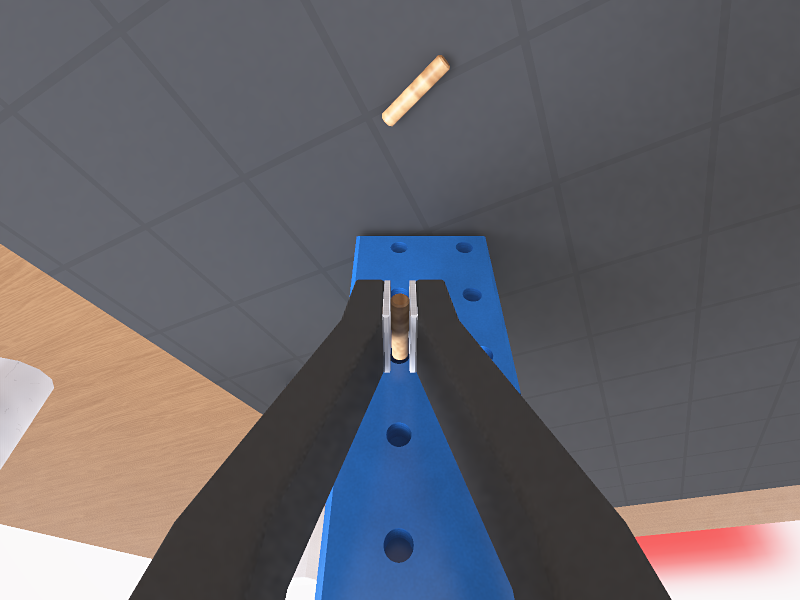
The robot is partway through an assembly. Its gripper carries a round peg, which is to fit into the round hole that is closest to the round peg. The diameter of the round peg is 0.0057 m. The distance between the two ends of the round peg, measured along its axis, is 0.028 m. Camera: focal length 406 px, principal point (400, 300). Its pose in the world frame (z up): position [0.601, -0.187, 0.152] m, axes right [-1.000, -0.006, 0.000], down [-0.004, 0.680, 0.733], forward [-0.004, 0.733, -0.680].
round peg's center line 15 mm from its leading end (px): (400, 326)
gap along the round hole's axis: 0 mm
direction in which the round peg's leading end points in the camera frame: [0.00, 0.67, 0.74]
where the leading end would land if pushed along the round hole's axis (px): (400, 354)

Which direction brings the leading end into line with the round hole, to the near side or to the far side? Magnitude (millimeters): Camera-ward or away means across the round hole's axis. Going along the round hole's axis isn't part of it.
0 mm
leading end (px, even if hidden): (400, 354)
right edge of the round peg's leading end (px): (406, 354)
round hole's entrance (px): (399, 354)

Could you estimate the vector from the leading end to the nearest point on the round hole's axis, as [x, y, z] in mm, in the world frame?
[0.4, 0.0, 0.2]
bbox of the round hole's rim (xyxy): [388, 346, 409, 363]
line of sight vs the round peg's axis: 35°
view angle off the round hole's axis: 35°

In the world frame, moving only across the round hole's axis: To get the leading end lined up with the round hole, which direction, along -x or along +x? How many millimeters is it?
0 mm
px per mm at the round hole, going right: 2.9

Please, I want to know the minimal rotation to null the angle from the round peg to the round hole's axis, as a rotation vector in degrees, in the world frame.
[0, 0, 0]

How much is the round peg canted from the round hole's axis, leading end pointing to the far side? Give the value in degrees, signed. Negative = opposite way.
0
